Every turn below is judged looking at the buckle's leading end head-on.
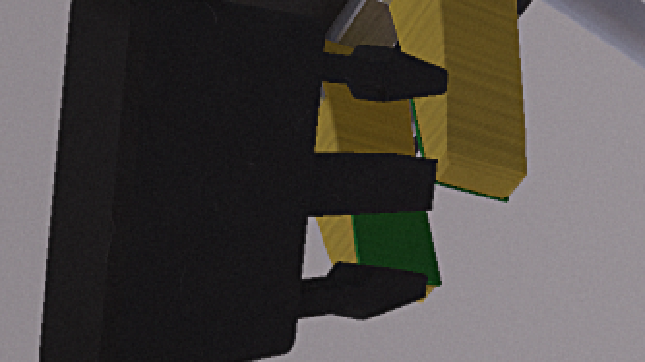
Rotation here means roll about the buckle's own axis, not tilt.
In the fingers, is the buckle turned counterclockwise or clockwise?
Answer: Counterclockwise
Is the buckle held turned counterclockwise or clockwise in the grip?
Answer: Counterclockwise
